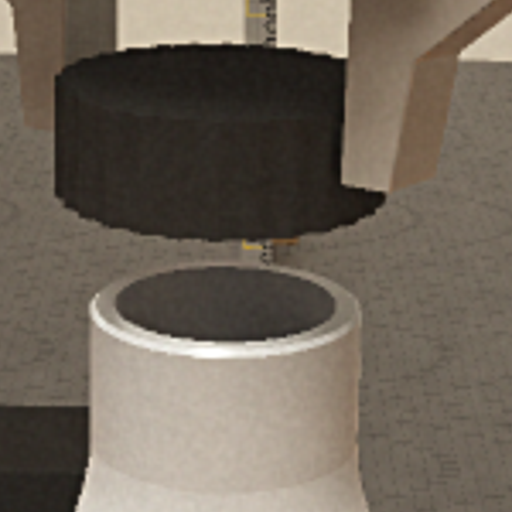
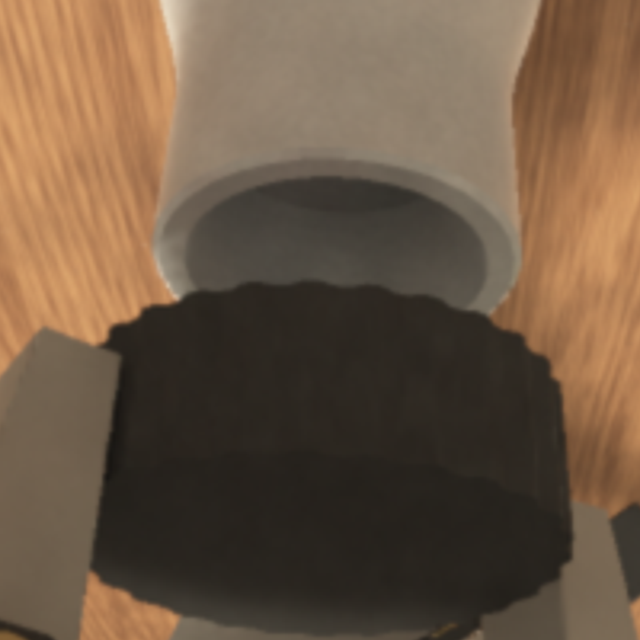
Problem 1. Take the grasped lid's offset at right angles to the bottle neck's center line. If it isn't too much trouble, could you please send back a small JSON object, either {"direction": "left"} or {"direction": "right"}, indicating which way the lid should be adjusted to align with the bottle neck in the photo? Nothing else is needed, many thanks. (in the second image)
{"direction": "right"}
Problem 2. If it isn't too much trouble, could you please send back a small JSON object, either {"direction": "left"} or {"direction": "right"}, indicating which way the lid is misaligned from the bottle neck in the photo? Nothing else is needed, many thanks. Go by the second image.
{"direction": "left"}
